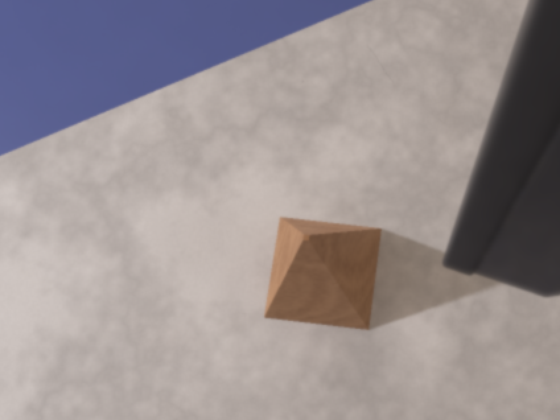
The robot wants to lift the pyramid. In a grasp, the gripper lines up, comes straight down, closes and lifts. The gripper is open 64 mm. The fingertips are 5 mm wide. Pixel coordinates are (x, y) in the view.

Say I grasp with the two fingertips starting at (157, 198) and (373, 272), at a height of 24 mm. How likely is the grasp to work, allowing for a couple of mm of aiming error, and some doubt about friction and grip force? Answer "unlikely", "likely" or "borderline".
likely
